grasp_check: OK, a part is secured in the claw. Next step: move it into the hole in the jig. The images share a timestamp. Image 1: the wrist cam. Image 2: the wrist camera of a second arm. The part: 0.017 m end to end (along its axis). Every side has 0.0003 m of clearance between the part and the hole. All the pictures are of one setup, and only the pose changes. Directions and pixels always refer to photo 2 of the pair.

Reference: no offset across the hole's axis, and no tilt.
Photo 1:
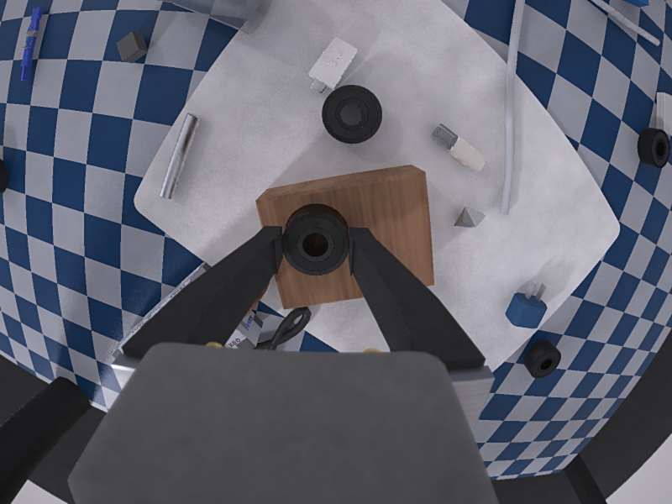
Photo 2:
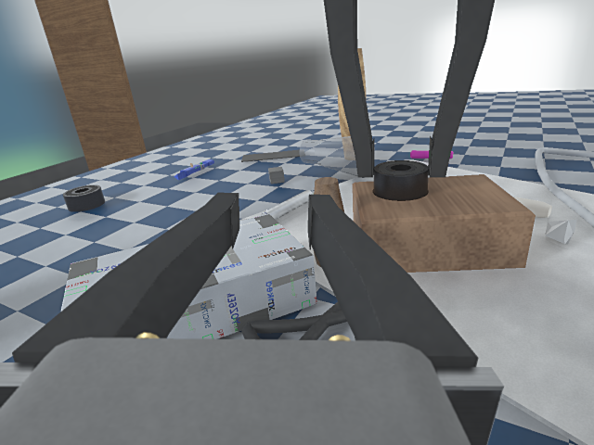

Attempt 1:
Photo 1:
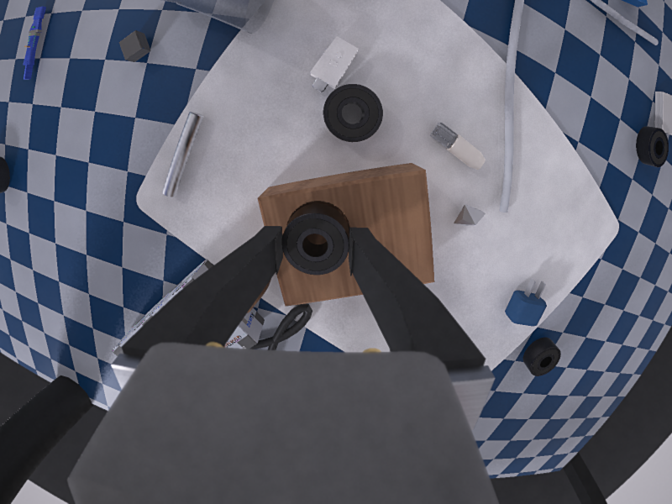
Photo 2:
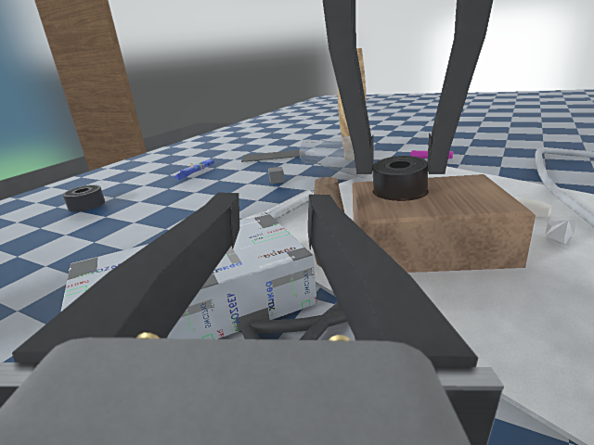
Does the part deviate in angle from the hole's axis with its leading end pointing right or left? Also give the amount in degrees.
right, 3°
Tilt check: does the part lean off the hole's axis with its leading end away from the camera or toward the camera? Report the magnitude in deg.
away, 4°
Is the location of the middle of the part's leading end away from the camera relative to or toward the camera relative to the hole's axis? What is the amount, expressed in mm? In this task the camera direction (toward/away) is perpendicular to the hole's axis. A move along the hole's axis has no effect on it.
toward, 0.1 mm
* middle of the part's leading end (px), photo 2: (400, 187)
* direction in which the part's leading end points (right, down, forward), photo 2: [0.15, 0.87, 0.46]

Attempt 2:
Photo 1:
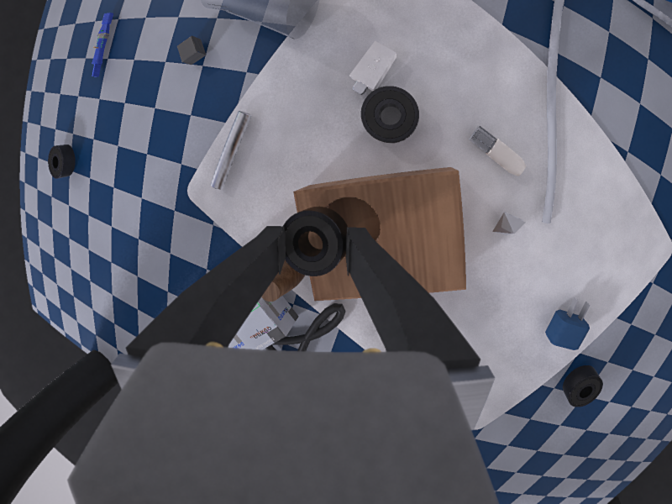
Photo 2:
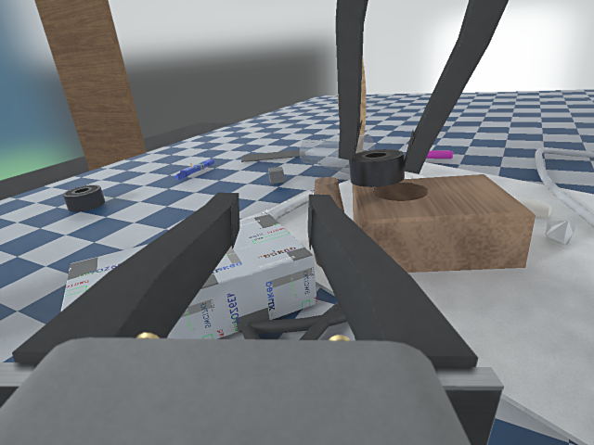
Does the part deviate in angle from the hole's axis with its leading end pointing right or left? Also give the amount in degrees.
right, 3°
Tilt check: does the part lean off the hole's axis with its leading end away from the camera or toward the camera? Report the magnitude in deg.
toward, 3°
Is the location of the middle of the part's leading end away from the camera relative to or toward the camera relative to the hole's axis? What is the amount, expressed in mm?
toward, 4.1 mm
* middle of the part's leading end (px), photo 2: (377, 179)
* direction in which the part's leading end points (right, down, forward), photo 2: [0.12, 0.92, 0.36]

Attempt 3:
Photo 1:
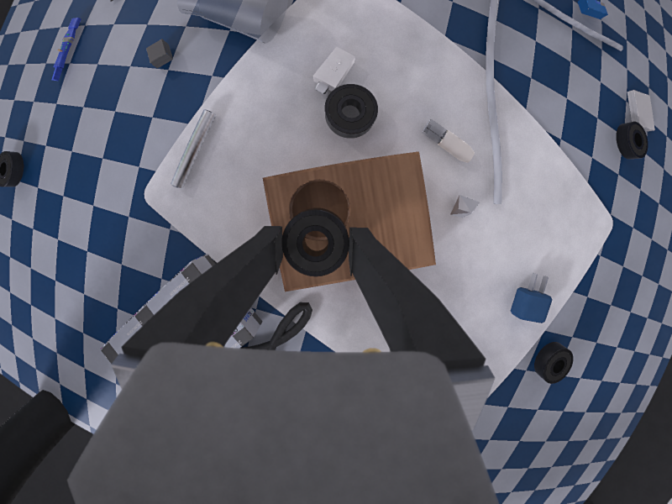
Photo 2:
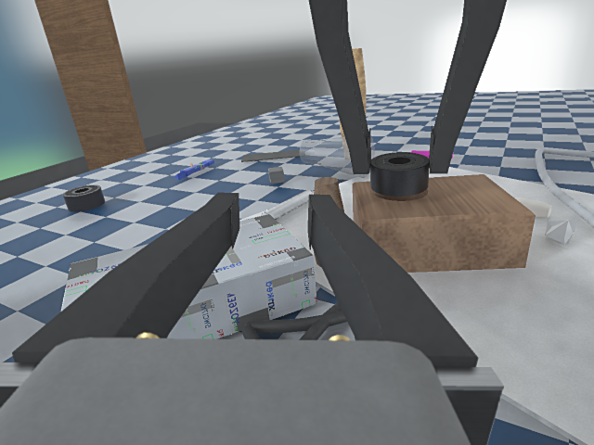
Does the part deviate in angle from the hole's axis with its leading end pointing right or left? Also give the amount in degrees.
right, 1°
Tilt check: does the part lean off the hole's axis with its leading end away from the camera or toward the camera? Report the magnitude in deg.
away, 2°
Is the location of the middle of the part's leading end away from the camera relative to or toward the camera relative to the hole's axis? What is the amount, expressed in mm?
toward, 17.0 mm
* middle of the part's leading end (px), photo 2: (398, 185)
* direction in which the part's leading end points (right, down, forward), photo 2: [0.10, 0.89, 0.45]
